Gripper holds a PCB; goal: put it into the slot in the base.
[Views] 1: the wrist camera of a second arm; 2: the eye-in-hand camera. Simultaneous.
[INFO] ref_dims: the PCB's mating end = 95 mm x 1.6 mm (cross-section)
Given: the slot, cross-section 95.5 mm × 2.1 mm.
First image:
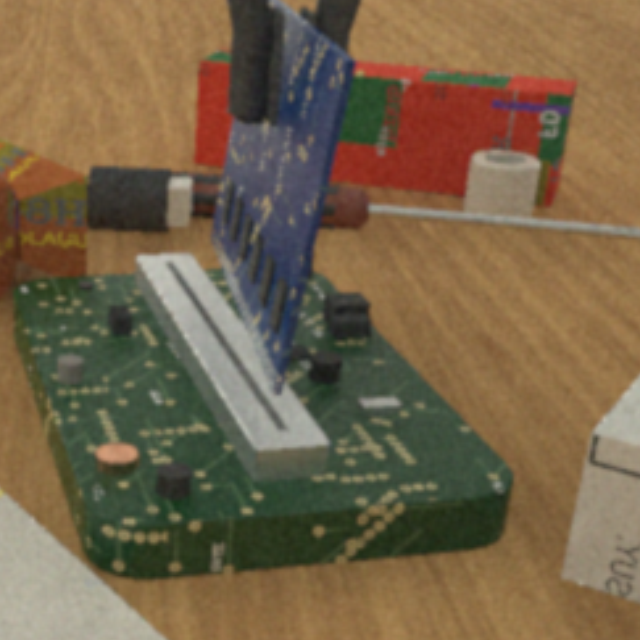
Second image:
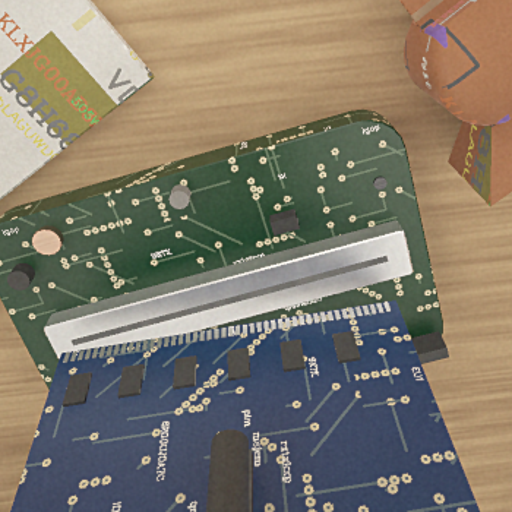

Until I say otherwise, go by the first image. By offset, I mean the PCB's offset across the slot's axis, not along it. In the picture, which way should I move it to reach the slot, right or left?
left

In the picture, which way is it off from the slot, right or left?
right

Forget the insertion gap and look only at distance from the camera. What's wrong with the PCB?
Too far from the camera.

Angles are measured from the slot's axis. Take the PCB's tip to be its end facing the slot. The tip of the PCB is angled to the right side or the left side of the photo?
It is angled to the left side.

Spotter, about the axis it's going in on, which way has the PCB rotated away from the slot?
Clockwise

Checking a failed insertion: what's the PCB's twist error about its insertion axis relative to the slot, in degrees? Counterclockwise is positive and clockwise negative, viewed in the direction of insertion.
-8°

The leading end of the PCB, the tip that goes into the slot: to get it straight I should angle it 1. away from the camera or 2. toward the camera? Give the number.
1
